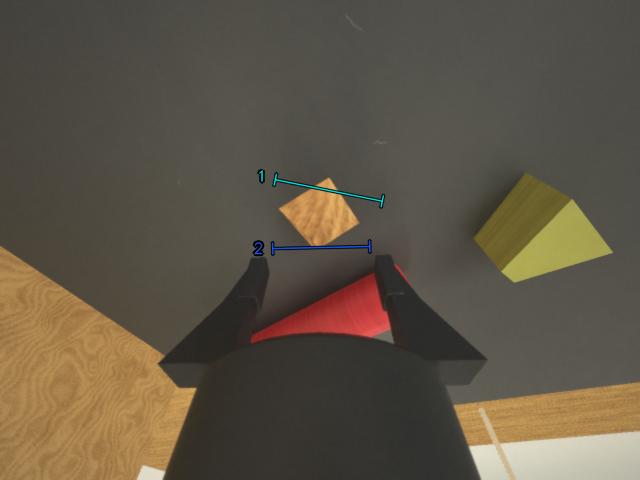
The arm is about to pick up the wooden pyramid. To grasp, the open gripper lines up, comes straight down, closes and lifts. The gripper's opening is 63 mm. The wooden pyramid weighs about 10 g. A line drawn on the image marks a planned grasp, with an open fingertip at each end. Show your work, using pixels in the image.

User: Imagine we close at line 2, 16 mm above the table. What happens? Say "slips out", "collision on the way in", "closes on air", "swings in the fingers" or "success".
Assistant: Open fingertips: (272, 248) and (369, 246)
Way in: clear.
The fingers overlap it by 7 mm from their tips.
They meet a corner or a slope.
That's too steep for friction to hold.
Answer: slips out
